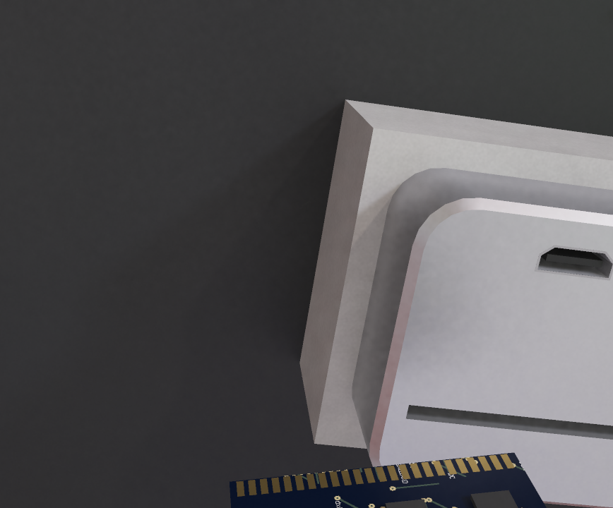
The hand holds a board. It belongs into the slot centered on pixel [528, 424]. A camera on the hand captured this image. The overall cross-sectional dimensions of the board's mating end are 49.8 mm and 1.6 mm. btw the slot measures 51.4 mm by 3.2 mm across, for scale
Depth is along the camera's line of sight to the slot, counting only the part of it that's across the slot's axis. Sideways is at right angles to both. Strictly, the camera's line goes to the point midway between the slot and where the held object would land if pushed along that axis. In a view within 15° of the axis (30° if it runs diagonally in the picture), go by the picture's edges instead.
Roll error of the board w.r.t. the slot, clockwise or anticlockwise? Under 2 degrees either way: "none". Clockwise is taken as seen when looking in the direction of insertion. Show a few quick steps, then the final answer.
Across its leading end, its midline runs from (232, 484) to (510, 455)
Matched to the slot, that would run from (233, 461) to (505, 477)
So it's rolled about 11° anticlockwise
Answer: Anticlockwise
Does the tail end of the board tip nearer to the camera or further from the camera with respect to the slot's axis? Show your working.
If it were straight, the board would be seen about 37° from end-on
It's seen about 43° from end-on
Its tail end leans 43 - 37 = 6° further from the camera, so its leading end points nearer to the camera
Answer: Further
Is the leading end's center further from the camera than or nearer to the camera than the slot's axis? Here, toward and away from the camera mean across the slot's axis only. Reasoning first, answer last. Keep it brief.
Leading end at (373, 469), slot at (528, 424)
Gap along the axis ≈ 22.6 mm
Pushed straight in, it lands at (353, 402)
Its miss has a component of 92.2 px nearer to the camera
Scale that way ≈ 4.21 px/mm
Offset = 92.2 / 4.21 = 21.9 mm
Answer: Nearer
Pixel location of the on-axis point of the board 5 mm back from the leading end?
(379, 489)
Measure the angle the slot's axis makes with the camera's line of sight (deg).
38 degrees
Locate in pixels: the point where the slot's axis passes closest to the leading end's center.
(575, 493)
